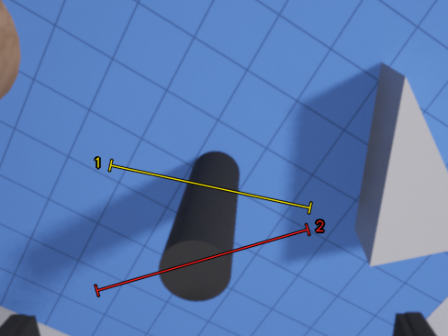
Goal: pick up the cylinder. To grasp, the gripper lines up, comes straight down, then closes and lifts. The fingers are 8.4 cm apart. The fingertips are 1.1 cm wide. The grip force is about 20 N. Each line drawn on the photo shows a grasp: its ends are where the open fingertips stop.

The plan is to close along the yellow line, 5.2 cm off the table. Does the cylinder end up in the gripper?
No
